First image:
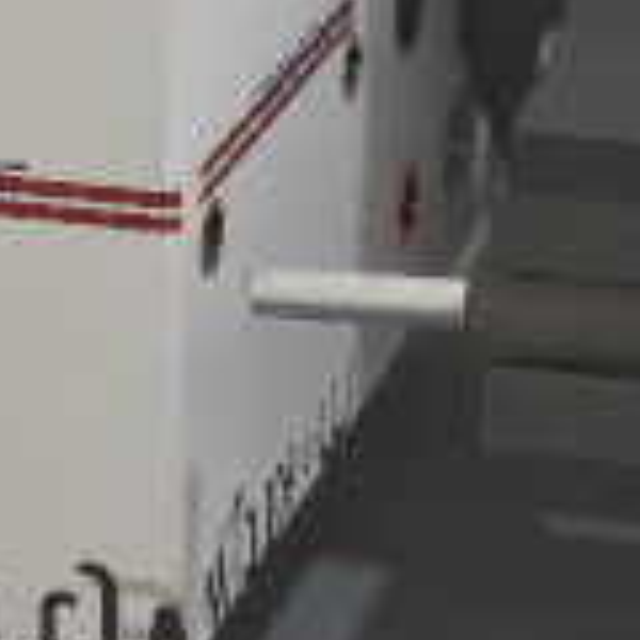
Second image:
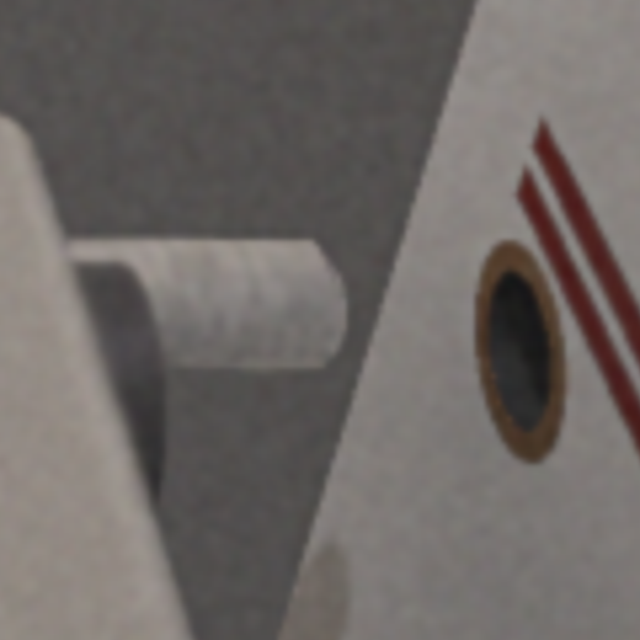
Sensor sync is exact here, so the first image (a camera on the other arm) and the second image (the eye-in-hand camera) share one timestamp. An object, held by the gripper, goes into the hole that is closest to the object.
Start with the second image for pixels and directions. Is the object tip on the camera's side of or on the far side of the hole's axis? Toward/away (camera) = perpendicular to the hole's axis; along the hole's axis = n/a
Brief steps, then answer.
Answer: The second image: tip at [328, 304], hole at [519, 350]
The first image: tip at [248, 291], hole at [212, 236]
Let g be the gap along the axis, d the offset away from the second image's camera, and s the offset downward in the second image
s ≈ -1.2 mm
In the second image it looks 5.6 mm out along the axis: 0.92 g + 0.39 d = 5.6
In the first image it looks 4.0 mm across the axis (down is positive): 0.94 d + 0.34 s = 4.0
Solving: g = 4.1 mm, d = 4.7 mm
Final answer: Far side
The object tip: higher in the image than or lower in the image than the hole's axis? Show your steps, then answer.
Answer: Tip at [328, 304], hole at [519, 350]
Gap along the axis ≈ 4.1 mm
Pushed straight in, it lands at [454, 307]
Its miss has a component of 41.8 px up in the image
Scale that way ≈ 33.65 px/mm
Offset = 41.8 / 33.65 = 1.2 mm
Final answer: Higher
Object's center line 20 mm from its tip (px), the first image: [500, 307]
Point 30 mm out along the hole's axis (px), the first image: [583, 275]
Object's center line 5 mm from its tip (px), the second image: [177, 303]
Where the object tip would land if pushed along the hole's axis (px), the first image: [197, 286]
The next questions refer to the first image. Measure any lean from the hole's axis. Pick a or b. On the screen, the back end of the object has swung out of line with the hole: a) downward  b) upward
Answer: b
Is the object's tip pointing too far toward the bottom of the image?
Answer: Yes
